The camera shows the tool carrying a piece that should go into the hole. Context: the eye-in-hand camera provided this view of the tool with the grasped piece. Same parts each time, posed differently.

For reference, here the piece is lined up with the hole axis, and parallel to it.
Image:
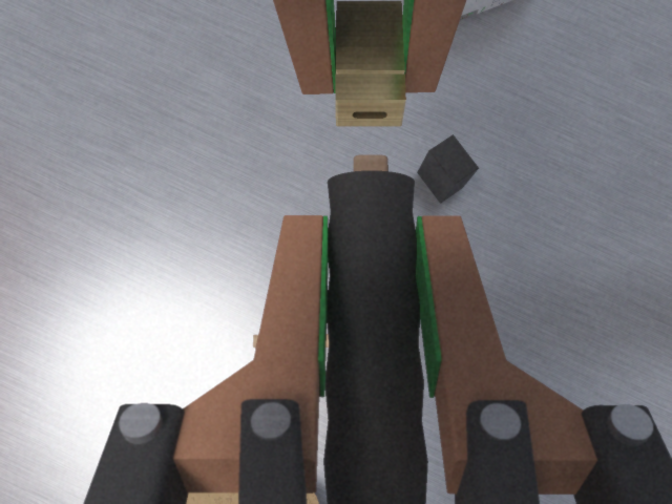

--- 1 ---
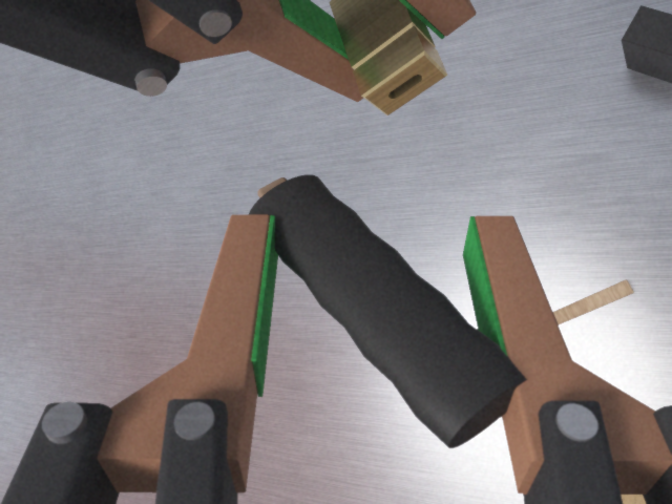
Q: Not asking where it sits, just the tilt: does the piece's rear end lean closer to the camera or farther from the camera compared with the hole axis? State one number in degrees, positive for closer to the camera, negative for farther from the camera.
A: 13.3
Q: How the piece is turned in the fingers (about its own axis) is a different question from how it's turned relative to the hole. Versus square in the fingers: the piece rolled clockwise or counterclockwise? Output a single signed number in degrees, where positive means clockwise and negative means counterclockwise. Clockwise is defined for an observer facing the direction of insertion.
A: -8.8
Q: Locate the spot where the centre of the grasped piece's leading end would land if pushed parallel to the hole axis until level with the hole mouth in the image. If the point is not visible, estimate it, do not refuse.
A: (268, 173)

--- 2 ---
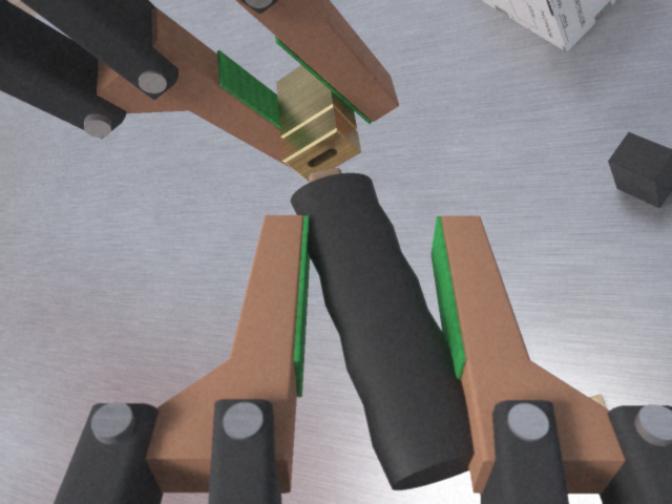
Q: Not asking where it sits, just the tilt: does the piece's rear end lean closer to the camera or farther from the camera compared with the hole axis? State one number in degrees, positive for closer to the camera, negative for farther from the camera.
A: 3.7
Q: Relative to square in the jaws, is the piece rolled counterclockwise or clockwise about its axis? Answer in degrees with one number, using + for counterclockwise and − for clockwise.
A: 1.7
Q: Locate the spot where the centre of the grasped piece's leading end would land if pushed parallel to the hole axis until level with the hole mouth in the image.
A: (322, 158)

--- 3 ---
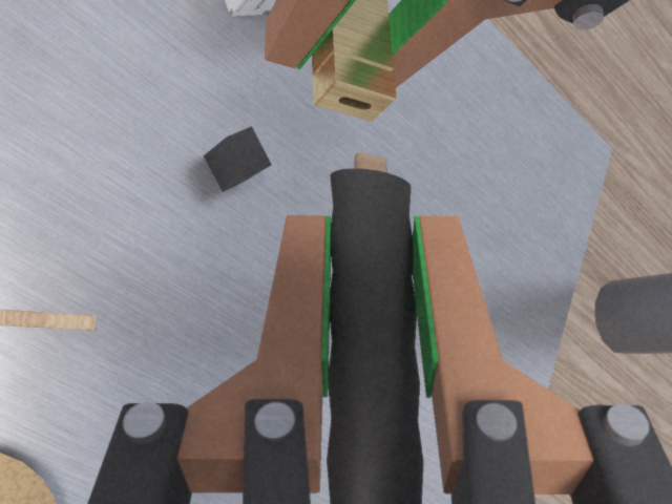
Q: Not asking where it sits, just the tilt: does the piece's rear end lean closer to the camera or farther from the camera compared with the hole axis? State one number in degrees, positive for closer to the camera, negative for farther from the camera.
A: 1.6
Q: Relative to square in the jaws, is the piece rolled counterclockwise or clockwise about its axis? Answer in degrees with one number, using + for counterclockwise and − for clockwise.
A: -23.5
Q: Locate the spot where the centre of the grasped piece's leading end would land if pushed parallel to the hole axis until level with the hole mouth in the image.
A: (367, 111)

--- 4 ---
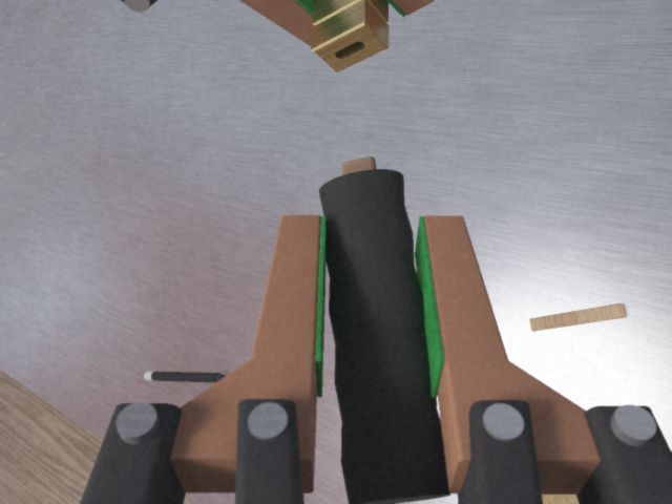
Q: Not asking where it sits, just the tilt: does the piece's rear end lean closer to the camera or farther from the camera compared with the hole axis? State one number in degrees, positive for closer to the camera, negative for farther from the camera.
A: 4.2
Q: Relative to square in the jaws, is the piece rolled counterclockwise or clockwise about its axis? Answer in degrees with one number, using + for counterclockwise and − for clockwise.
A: 13.2
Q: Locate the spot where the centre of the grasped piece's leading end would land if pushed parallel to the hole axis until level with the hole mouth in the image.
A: (359, 60)
